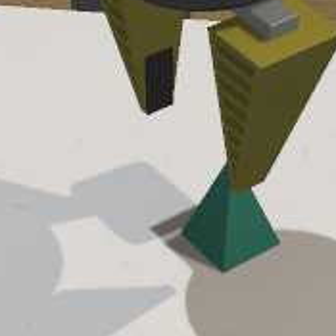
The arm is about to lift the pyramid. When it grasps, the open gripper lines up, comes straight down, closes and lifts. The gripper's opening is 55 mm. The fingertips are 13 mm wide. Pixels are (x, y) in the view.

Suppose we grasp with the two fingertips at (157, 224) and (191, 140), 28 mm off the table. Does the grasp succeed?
No
